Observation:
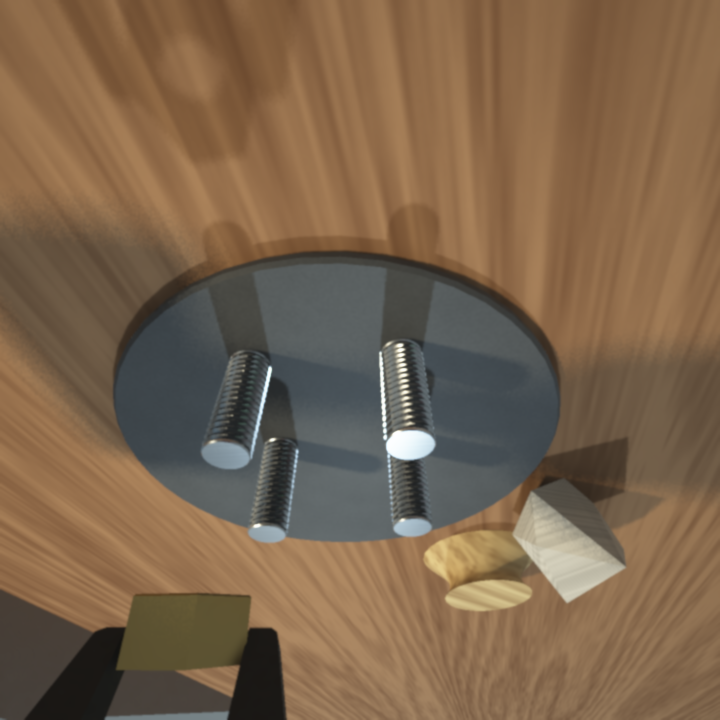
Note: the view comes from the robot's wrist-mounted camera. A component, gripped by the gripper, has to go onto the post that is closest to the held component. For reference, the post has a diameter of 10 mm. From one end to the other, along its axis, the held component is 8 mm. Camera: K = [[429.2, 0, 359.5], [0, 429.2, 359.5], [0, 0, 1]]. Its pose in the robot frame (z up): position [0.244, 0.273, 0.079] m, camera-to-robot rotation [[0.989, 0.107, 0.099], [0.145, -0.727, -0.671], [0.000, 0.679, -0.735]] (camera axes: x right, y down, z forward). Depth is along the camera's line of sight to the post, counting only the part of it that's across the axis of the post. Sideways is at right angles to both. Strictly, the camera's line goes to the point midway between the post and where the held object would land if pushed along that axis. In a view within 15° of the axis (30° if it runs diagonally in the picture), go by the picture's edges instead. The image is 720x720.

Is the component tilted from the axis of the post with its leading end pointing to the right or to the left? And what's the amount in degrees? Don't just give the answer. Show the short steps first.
Leading end at (192,596)
10 mm back along its center line: (178,677)
If it were straight, that would be at (171,676)
The difference has a component of 7.8 px to the right
At about 7.62 px/mm, that's 7.8 / 7.62 = 1.0 mm
Its rear end leans asin(1.0 / 10) = 6° that way, so its leading end points to the left
So: 6° left
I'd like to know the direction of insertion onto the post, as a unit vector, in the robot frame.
[0.00, 0.00, -1.00]
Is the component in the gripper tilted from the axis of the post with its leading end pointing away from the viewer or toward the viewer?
toward
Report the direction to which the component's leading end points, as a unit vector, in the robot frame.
[-0.05, 0.27, -0.96]
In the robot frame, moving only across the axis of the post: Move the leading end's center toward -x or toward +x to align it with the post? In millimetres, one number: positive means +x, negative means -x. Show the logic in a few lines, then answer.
Move to the right ≈ -0.7 mm, along [0.98, -0.20, 0.00]
Move away from the viewer ≈ 0.3 mm, along [-0.20, -0.98, 0.00]
x: -0.7 × 0.98 + 0.3 × -0.2 = -0.7 mm
So: -0.7
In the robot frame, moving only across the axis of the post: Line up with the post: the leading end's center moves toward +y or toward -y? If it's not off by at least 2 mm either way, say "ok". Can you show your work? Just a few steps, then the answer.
Move to the right ≈ -0.7 mm, along [0.98, -0.20, 0.00]
Move away from the viewer ≈ 0.3 mm, along [-0.20, -0.98, 0.00]
y: -0.7 × -0.2 + 0.3 × -0.98 = -0.2 mm
So: ok
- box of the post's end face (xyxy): [200, 441, 250, 469]
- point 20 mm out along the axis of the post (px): (197,561)
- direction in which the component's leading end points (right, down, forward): [-0.01, -0.85, 0.52]
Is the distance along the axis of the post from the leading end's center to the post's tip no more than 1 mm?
no
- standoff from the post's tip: 25.1 mm
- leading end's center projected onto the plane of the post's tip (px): (229,456)
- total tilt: 16°
